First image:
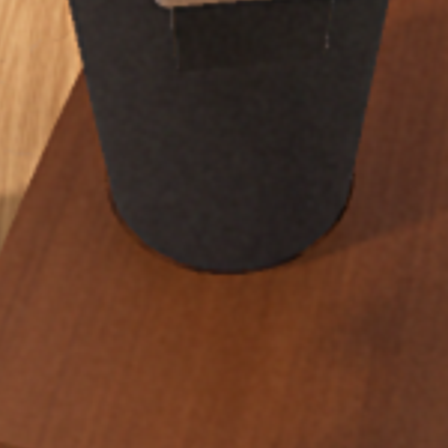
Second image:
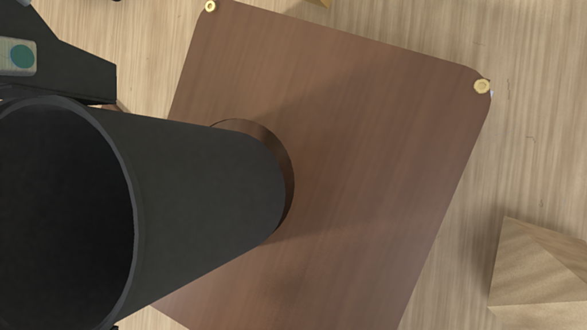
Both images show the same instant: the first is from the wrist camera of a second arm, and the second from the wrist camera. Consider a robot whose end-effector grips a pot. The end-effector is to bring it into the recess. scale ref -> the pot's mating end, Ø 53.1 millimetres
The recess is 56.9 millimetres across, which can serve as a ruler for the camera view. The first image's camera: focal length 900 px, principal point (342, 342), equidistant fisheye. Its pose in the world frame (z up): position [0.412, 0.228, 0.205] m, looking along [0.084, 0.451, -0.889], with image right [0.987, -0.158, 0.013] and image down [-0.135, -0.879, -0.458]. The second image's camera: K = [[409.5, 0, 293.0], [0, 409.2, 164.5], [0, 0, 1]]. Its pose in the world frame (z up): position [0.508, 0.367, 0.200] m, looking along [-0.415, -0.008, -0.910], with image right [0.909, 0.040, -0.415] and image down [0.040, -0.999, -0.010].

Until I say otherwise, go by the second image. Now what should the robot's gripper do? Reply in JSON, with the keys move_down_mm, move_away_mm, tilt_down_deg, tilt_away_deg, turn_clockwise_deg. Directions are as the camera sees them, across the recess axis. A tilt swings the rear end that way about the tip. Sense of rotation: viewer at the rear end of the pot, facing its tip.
{"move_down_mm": -3.8, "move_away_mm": -0.8, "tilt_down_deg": 0, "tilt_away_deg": 0, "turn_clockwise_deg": 0}
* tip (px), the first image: (230, 166)
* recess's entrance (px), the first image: (229, 167)
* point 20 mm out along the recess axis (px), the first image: (228, 110)
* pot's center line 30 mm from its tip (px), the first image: (229, 73)
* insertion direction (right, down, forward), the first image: [-0.09, 0.44, 0.89]
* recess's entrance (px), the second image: (234, 182)
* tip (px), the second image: (228, 191)
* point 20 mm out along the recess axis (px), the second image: (210, 185)
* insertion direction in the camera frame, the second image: [0.35, -0.02, 0.94]
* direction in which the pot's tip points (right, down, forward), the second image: [0.35, -0.02, 0.94]
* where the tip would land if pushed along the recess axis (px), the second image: (234, 190)
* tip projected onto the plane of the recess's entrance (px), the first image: (231, 181)
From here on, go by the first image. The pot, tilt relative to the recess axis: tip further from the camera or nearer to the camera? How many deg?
0°
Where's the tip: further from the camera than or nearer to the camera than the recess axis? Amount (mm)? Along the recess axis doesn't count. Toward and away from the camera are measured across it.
nearer, 4 mm
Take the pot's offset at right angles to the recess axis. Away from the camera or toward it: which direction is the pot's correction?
Away from the camera.
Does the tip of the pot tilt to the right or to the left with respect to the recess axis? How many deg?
0°
